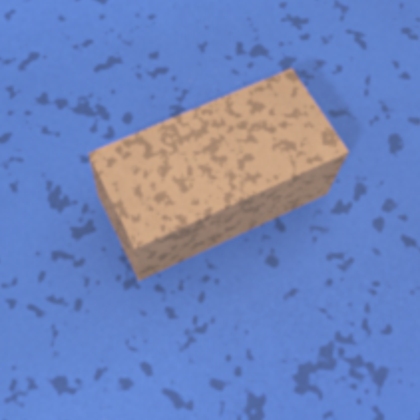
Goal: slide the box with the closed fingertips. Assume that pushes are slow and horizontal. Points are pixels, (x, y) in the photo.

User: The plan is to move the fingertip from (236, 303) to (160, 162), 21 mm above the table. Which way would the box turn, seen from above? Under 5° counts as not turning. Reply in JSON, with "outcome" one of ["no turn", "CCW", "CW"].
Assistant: {"outcome": "CW"}
